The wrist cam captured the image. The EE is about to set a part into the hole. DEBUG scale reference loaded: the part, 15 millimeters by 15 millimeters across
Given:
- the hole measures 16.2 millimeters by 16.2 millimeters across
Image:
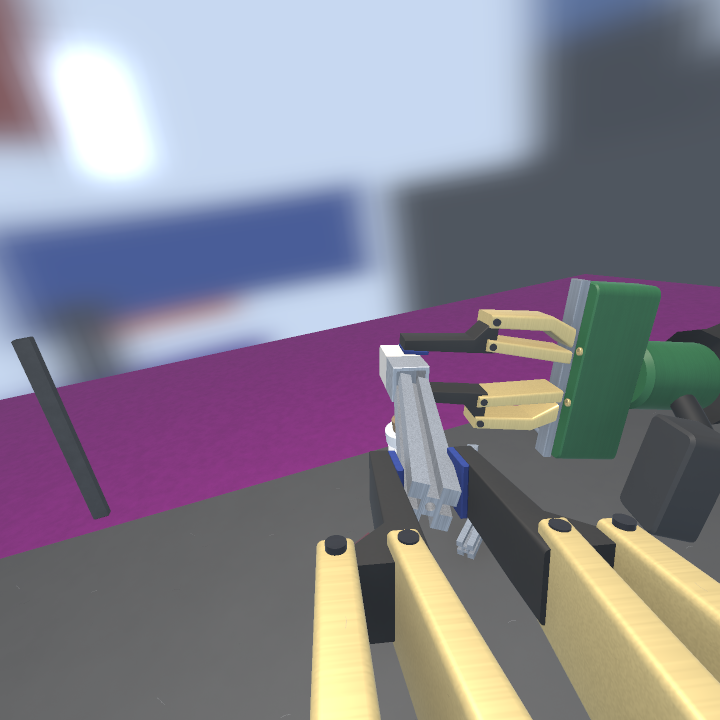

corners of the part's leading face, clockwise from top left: (400, 372), (428, 378), (421, 404), (393, 398)
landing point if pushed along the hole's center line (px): (407, 383)
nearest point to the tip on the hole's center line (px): (414, 390)
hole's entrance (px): (410, 384)
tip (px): (410, 388)
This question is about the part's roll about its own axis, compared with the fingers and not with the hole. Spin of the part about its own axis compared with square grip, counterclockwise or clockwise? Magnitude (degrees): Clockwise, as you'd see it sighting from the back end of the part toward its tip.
clockwise, 12°
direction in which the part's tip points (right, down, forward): [0.06, -0.31, 0.95]
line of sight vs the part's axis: 23°
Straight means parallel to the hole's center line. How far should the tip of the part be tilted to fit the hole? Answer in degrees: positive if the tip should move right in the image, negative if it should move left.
-10°
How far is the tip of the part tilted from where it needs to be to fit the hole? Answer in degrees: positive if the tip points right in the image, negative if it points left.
+10°
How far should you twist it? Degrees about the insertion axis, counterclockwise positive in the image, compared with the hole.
+12
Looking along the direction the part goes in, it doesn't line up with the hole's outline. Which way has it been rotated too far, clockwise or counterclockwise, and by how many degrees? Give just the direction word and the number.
clockwise 12
